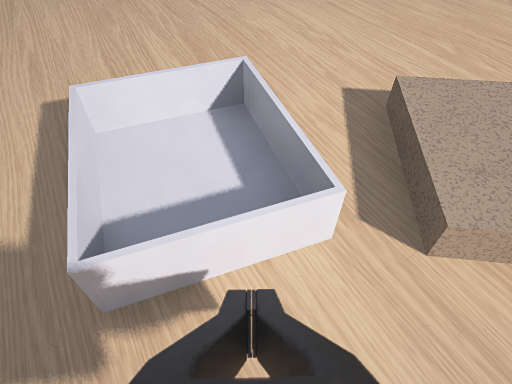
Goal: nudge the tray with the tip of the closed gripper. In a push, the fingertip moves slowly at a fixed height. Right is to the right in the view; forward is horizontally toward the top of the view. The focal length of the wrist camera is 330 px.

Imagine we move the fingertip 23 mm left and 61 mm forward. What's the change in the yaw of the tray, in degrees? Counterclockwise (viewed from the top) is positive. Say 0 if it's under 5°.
0

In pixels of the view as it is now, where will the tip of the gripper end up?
(210, 199)

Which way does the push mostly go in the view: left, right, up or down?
up

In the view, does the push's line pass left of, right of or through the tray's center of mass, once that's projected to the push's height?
Through it
